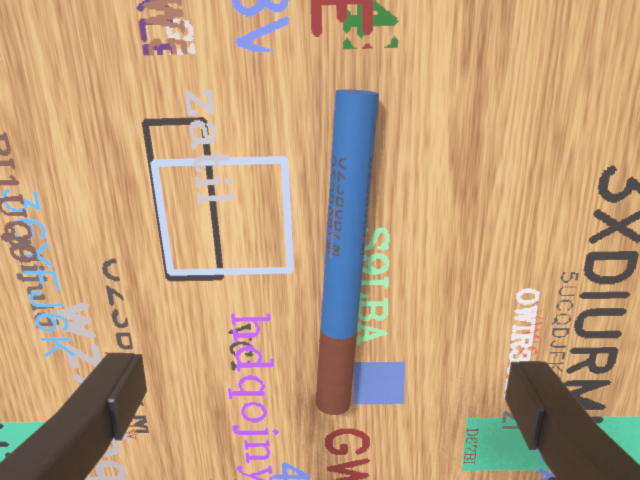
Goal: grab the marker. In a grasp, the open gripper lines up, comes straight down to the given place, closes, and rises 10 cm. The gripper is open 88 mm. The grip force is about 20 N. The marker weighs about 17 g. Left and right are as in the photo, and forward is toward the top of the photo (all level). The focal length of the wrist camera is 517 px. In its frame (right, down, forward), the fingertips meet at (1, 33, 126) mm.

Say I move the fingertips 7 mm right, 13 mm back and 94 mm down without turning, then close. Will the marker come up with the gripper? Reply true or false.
true

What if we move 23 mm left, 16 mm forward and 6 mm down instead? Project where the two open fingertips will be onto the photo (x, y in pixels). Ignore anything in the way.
(51, 301) and (412, 308)

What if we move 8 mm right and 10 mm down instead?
(186, 350) and (524, 357)

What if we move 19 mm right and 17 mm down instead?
(234, 336) and (558, 343)

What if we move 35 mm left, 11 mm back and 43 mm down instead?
(87, 319) and (352, 325)

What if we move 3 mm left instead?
(133, 372) and (495, 379)
